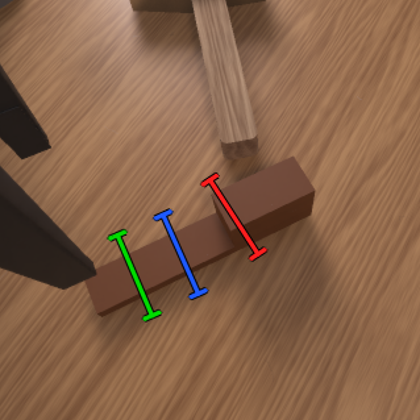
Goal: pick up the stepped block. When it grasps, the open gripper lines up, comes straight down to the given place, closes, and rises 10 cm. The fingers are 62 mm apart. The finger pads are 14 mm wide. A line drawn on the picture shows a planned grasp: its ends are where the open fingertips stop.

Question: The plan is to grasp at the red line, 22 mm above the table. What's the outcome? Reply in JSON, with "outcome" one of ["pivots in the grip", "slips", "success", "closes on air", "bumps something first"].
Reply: {"outcome": "success"}
